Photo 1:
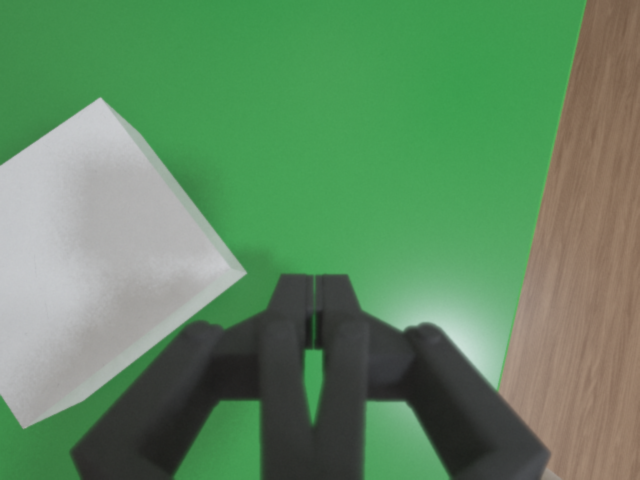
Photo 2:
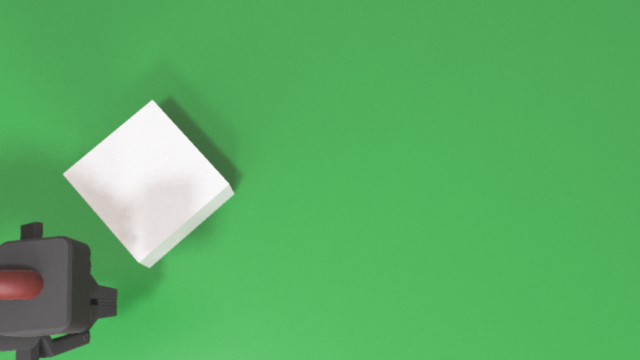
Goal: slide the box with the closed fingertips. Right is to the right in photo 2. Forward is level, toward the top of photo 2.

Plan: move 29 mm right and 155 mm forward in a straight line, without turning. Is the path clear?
Yes.
